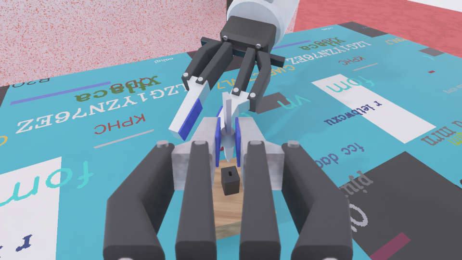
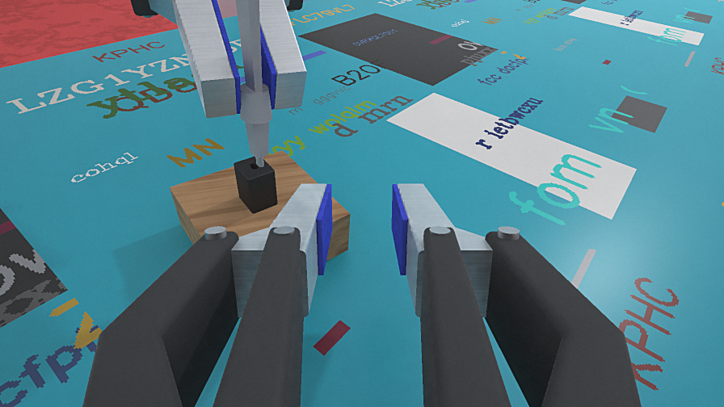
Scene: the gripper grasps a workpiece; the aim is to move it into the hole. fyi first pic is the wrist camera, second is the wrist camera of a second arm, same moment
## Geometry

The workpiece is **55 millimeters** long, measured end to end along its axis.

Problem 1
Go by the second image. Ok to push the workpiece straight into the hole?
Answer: Not yet. Turn the workpiece 2° clockwise, as seen from its back end. Shift the workpiece 2.3 mm to the left and 7.0 mm away from the viewer. Then push it straight in.
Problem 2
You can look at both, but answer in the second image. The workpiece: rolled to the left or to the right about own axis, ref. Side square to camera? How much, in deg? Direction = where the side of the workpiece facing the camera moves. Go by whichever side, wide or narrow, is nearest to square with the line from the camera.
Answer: Hard to tell from this view: probably between 3° left and 40° right. I'd look again from closer, or from another side.
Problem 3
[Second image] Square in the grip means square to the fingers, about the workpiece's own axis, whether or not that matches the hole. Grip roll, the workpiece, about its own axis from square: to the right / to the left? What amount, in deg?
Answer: Unclear from this view: probably between 6° right and 49° right. A closer look or another angle would help.
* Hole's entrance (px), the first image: (230, 173)
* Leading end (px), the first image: (228, 160)
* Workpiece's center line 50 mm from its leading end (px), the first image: (227, 103)
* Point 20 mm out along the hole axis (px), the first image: (230, 154)
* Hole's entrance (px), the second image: (253, 166)
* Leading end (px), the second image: (260, 164)
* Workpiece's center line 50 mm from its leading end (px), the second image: (248, 15)
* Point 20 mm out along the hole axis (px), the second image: (247, 118)
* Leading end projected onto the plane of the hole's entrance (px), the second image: (261, 176)
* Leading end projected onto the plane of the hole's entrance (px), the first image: (228, 165)
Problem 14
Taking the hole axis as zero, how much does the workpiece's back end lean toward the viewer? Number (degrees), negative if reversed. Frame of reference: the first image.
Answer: 0
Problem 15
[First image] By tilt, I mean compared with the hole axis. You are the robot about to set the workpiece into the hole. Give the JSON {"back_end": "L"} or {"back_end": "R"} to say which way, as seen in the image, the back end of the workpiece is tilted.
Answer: {"back_end": "L"}
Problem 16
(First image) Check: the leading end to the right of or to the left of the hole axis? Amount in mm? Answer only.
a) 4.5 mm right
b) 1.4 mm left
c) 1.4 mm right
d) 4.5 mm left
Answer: b
